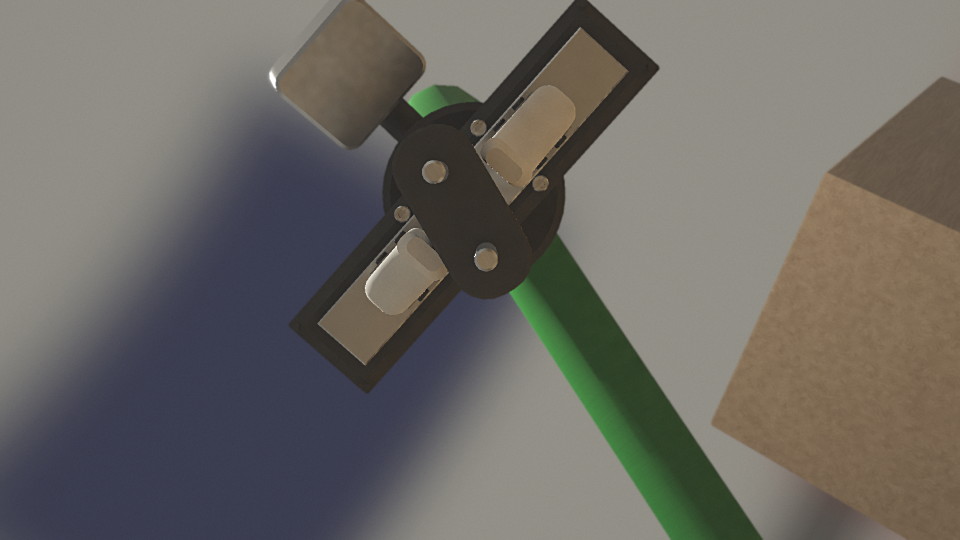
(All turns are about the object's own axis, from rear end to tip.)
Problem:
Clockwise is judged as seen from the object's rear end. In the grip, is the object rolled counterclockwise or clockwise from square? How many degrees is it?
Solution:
17.4° counterclockwise
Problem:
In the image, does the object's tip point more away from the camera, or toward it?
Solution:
Toward
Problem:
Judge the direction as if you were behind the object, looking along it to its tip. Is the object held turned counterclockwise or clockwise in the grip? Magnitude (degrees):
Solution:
17.4° counterclockwise
